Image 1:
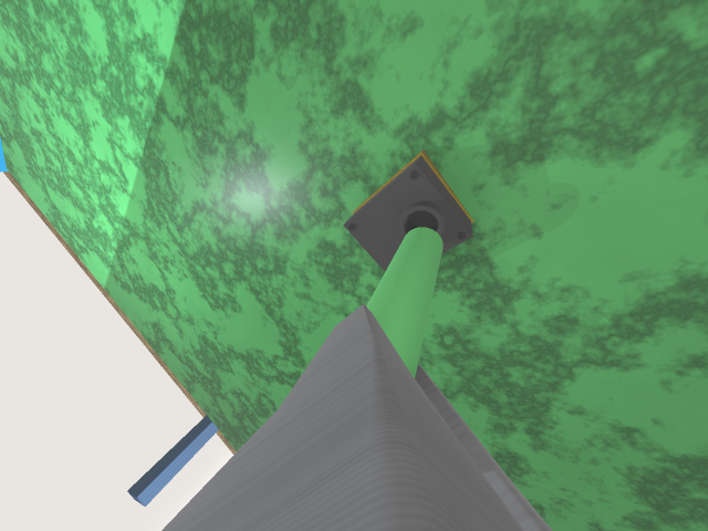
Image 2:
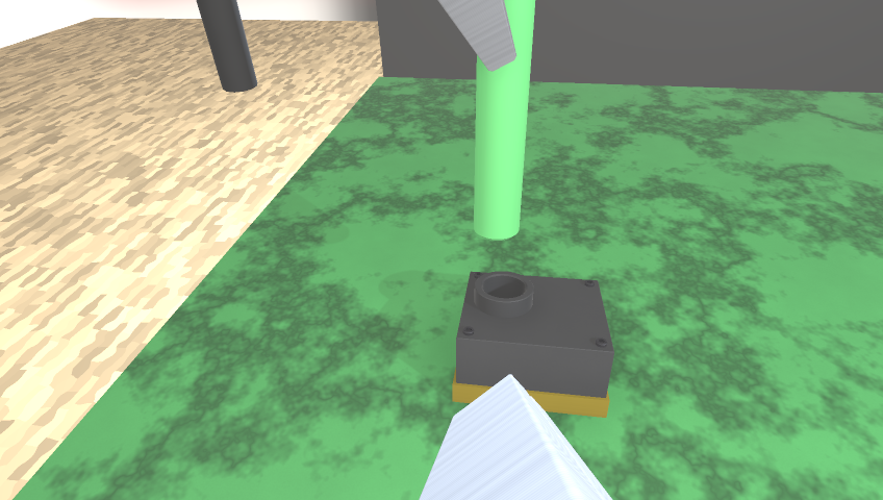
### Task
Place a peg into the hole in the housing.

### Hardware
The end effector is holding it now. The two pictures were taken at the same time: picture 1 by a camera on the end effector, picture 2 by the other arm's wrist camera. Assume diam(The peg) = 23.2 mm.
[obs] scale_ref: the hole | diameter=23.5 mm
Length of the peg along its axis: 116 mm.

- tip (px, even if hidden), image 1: (423, 244)
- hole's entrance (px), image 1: (421, 227)
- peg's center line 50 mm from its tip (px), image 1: (405, 291)
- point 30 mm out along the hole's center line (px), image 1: (415, 246)
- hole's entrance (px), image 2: (504, 285)
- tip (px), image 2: (496, 231)
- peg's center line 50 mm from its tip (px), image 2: (500, 136)
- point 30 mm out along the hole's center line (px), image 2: (506, 235)
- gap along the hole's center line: 32 mm
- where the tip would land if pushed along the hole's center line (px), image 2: (493, 284)
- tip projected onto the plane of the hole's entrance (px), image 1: (428, 223)
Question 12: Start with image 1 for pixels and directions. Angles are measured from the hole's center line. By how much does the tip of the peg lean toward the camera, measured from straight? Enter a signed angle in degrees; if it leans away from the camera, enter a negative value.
-2°
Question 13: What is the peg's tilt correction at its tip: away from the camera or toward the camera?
The tip needs 2° toward the camera.
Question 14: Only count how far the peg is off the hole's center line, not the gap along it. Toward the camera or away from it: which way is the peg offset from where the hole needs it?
Toward
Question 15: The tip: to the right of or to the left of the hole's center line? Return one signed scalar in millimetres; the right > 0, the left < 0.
4
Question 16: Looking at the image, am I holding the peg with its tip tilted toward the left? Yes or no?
No
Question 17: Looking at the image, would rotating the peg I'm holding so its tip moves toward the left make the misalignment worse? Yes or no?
No
